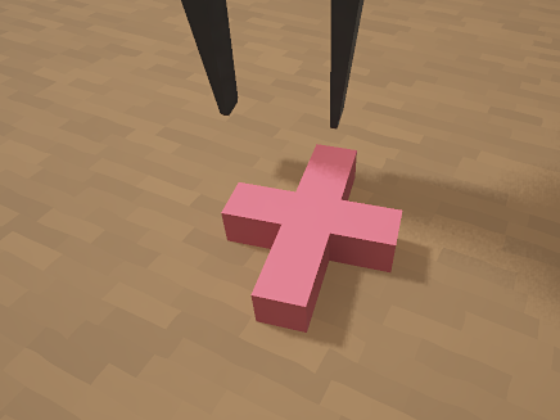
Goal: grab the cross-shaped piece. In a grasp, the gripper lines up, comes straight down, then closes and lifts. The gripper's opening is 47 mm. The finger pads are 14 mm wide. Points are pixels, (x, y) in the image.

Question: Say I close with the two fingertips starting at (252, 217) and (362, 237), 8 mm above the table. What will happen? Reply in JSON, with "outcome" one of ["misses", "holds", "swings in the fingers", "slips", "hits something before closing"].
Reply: {"outcome": "hits something before closing"}
